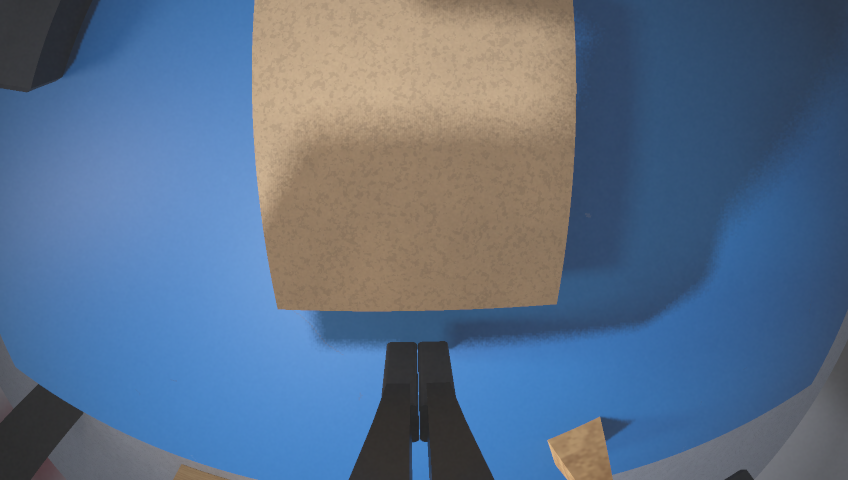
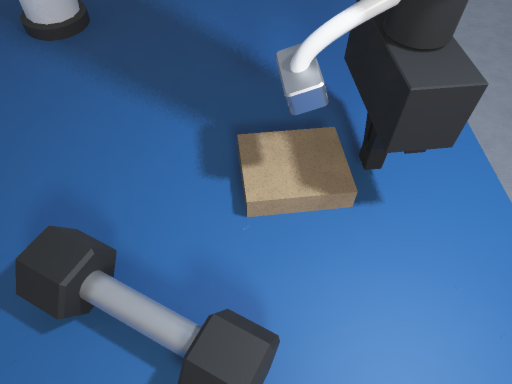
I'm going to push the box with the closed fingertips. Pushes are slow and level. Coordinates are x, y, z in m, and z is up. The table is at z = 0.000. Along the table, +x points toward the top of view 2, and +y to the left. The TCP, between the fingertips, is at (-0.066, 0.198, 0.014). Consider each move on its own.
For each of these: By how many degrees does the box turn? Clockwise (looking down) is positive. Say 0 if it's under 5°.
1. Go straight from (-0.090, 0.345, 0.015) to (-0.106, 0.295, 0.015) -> -19
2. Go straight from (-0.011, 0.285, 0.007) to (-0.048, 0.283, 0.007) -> 0
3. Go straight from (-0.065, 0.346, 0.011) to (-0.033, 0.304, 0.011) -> 28
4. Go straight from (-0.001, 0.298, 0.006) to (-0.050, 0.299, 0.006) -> -8
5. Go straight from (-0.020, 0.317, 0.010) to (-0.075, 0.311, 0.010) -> -27
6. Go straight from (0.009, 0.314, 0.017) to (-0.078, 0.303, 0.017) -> -26
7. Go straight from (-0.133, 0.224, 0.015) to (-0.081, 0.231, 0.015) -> -25
